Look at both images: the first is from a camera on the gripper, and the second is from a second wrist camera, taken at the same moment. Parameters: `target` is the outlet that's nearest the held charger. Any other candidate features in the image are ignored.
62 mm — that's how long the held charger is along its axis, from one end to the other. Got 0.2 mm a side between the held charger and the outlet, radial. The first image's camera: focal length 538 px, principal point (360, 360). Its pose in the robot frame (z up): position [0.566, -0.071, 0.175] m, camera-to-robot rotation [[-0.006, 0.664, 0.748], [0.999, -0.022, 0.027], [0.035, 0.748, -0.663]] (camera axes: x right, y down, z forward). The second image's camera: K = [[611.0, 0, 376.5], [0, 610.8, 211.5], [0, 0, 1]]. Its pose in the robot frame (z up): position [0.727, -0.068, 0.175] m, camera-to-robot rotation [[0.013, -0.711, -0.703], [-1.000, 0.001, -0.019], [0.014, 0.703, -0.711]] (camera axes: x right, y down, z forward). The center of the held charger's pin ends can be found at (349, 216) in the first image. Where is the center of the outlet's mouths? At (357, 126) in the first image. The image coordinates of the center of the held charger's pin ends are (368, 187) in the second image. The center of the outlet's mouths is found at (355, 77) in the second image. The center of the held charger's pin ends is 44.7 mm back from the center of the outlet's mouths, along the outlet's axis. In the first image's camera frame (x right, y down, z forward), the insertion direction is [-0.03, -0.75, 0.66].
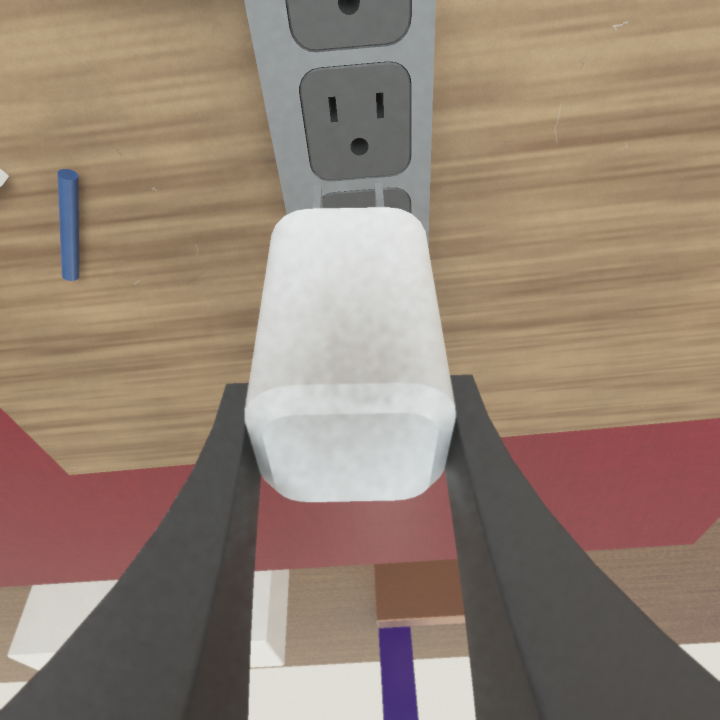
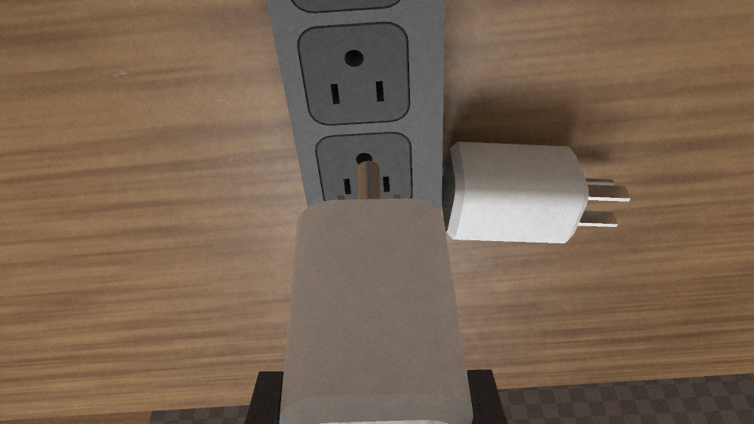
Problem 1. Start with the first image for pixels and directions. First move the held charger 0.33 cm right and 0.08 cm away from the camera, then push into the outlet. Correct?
No. Twist the held charger 3° counterclockwise, as seen from its back end. Then make that move, and push it straight in.
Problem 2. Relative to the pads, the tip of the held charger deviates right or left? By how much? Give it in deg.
1° right
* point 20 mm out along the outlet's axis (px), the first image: (360, 162)
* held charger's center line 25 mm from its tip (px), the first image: (349, 292)
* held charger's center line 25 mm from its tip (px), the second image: (371, 272)
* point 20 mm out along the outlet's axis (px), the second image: (355, 120)
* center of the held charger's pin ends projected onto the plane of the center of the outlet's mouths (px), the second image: (368, 79)
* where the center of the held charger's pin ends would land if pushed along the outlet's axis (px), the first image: (345, 124)
